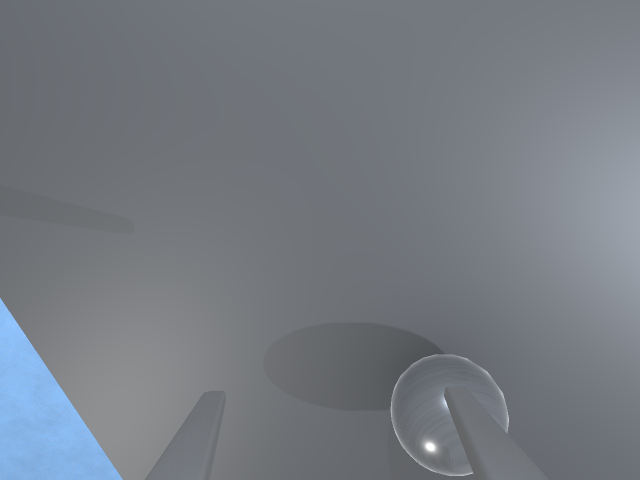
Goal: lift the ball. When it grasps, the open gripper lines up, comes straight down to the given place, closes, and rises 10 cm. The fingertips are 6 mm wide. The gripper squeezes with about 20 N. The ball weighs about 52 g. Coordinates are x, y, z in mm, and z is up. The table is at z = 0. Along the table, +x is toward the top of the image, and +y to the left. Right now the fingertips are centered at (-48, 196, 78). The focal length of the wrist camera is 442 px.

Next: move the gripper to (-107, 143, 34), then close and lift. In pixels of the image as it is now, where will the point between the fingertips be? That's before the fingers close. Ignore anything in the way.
(438, 422)

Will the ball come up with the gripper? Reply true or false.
true

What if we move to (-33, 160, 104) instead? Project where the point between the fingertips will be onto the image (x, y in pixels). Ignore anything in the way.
(479, 415)

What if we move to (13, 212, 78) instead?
(279, 222)
